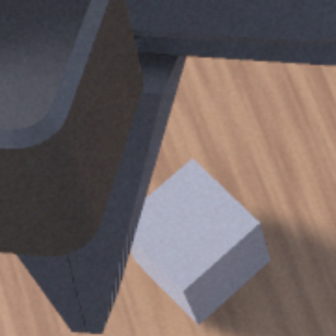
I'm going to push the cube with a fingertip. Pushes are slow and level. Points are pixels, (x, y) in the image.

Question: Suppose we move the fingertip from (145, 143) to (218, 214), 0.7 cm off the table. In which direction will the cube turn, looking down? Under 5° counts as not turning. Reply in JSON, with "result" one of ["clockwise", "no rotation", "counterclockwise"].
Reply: {"result": "clockwise"}
